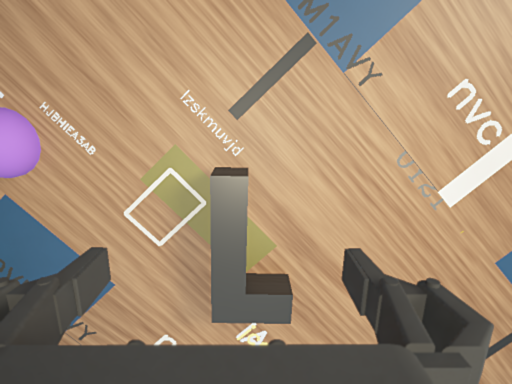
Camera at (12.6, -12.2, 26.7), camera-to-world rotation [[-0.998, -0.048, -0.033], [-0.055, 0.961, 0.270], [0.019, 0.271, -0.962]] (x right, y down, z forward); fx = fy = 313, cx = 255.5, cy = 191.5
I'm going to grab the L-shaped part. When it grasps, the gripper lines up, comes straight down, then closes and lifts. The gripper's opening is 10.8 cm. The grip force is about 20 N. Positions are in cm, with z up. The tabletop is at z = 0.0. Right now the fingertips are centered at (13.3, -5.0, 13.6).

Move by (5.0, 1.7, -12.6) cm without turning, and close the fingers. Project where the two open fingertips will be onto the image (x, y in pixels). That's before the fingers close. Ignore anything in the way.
(114, 206) and (240, 207)

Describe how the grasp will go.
A finger hits the L-shaped part on the way in.
